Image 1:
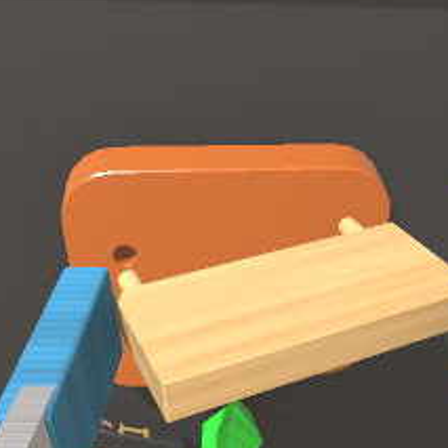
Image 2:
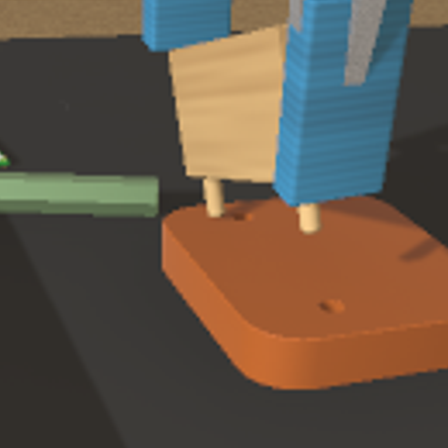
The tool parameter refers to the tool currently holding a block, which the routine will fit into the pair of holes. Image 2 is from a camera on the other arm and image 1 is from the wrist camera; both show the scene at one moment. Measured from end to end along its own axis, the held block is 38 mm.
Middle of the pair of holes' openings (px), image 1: (237, 251)
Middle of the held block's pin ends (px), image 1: (243, 249)
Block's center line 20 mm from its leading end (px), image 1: (286, 297)
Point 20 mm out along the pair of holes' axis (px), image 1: (246, 308)
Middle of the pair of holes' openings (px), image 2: (283, 257)
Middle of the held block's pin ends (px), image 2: (260, 223)
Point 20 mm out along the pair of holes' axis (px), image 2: (290, 168)
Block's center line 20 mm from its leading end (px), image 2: (246, 127)
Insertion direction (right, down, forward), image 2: [-0.05, 0.89, 0.46]
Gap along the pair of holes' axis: 8.3 mm
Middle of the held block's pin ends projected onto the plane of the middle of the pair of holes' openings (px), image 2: (257, 259)
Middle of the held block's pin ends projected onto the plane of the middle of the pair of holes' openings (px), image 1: (239, 228)

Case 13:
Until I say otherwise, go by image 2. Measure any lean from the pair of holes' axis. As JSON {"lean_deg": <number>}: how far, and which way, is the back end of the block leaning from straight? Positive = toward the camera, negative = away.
{"lean_deg": -14}

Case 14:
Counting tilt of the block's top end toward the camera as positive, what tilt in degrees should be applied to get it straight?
14°

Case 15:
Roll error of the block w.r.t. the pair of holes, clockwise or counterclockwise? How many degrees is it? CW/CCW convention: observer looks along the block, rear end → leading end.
2 degrees counterclockwise

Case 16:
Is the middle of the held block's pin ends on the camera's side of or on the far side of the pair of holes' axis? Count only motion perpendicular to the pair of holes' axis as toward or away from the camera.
Camera's side

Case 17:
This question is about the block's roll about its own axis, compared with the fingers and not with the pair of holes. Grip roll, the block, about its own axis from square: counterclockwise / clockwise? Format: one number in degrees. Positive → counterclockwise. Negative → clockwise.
1

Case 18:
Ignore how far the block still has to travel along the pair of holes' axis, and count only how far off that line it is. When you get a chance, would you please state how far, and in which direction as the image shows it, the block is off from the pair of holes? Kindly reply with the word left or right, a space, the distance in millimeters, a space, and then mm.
left 5.4 mm

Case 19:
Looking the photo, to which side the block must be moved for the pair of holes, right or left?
Right

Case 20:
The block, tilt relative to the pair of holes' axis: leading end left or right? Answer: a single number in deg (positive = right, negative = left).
12

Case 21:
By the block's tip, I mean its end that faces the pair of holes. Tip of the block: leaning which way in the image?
Right
